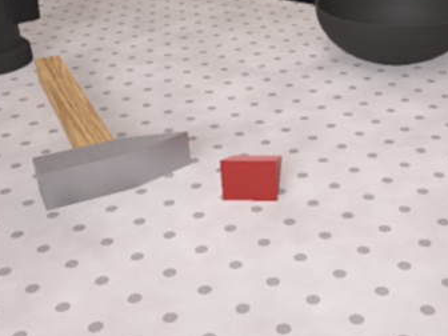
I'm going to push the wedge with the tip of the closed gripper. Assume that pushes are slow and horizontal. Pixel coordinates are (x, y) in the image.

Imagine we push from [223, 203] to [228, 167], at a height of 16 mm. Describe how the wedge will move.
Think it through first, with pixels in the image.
In the image, it goes mostly up.
The center of mass is at [252, 171]. Projected to the push's height, it's at [251, 165].
The push's line passes left of the center of mass.
Pushing up, left of the center of mass, turns it clockwise.
Answer: It slides, and turns clockwise by about 35° (seen from above).
